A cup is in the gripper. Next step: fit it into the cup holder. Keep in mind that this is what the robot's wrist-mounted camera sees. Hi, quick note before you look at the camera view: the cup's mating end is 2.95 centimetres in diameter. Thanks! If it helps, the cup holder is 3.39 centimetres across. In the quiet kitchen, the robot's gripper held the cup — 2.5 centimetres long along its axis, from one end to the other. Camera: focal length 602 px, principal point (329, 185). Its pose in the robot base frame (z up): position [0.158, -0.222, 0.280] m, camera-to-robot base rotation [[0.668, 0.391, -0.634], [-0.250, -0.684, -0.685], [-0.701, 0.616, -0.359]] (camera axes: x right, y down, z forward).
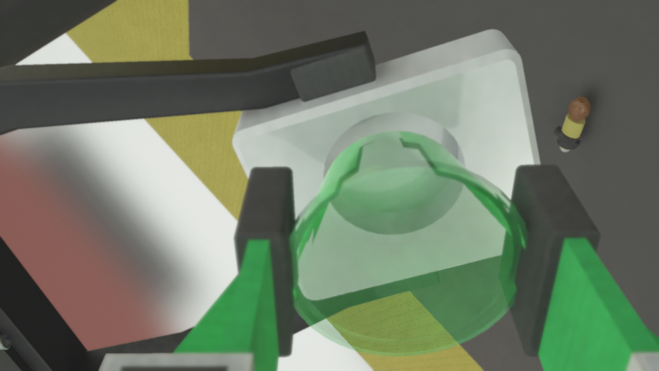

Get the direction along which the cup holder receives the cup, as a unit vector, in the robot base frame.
[-0.73, -0.23, -0.64]
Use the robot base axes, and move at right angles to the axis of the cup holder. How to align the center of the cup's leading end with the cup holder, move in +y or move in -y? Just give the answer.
-y
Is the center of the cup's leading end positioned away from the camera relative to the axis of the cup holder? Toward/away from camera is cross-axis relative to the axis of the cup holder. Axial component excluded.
No
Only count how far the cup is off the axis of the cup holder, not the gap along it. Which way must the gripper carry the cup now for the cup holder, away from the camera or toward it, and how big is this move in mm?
Away from the camera, 5.9 mm.
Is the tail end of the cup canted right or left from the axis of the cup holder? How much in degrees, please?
1 degree right
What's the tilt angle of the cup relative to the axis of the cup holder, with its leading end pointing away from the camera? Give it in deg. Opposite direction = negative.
-2
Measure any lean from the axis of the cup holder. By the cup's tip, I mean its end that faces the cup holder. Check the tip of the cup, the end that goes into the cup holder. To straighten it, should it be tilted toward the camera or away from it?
Away from it
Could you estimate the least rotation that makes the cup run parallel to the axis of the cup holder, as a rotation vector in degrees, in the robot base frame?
[-1, -1, 2]
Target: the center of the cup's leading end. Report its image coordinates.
(392, 192)
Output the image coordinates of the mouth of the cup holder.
(394, 177)
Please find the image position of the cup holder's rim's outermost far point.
(402, 233)
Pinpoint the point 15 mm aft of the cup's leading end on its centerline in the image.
(400, 236)
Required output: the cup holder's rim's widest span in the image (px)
142
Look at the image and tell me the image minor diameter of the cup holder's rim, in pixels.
121
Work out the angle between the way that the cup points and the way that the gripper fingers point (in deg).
2
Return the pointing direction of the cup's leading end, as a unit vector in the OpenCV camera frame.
[-0.01, -0.55, 0.84]
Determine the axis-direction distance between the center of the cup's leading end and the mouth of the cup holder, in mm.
16.2
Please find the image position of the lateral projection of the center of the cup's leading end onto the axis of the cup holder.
(399, 215)
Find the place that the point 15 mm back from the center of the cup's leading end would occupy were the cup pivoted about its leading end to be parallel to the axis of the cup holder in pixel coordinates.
(398, 234)
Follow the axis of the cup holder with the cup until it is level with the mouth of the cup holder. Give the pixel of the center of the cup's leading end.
(387, 156)
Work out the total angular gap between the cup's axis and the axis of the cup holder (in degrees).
2
